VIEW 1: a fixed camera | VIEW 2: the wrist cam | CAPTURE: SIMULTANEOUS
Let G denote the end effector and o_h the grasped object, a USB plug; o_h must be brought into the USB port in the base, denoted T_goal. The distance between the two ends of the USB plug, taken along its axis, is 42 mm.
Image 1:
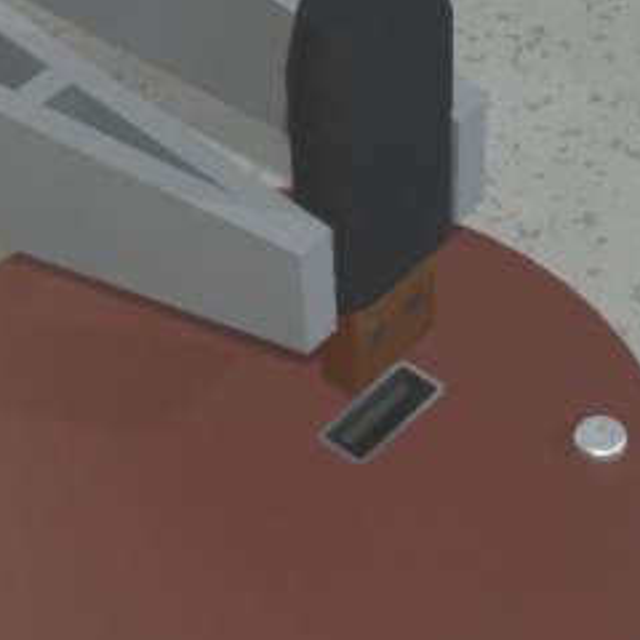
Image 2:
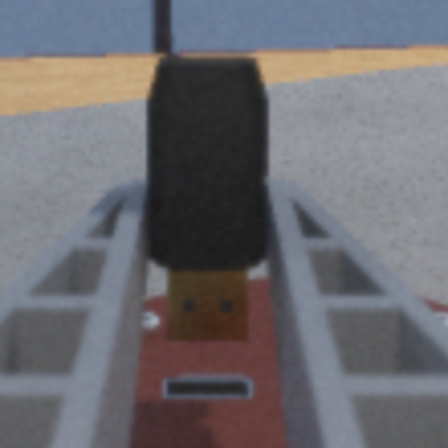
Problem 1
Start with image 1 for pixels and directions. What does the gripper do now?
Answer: It's lined up and straight, so slide it straight in.
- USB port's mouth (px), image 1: (381, 412)
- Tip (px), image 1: (378, 348)
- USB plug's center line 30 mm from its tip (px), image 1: (371, 103)
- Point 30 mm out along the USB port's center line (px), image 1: (375, 184)
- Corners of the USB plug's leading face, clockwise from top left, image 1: (320, 373), (400, 303), (435, 325), (356, 395)
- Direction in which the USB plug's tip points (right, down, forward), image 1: [-0.06, 0.51, 0.86]
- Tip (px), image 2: (207, 334)
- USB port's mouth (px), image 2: (207, 388)
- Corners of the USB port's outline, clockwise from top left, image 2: (167, 379), (247, 379), (248, 396), (166, 397)
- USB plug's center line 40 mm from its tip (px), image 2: (207, 75)
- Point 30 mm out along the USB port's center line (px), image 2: (207, 203)
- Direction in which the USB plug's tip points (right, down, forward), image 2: [0.00, 0.97, 0.24]
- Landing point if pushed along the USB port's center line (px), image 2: (207, 388)
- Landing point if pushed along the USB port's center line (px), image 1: (380, 412)
